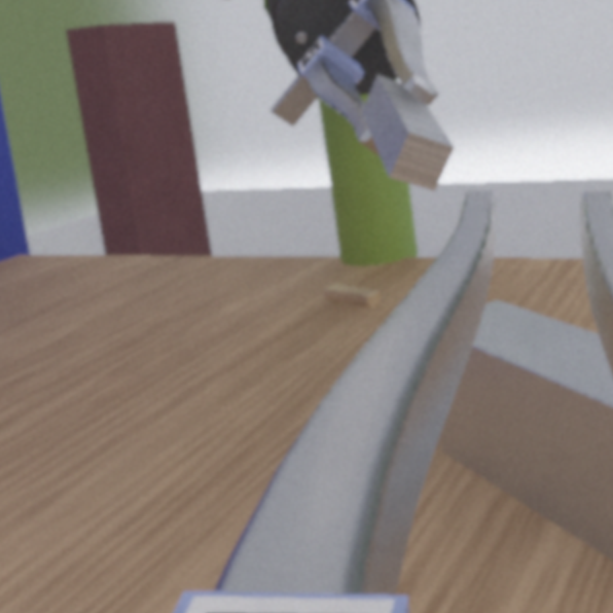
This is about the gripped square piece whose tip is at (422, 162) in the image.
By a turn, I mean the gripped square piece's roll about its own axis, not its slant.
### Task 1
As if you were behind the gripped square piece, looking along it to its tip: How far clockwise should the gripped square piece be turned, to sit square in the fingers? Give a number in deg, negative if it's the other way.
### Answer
-17
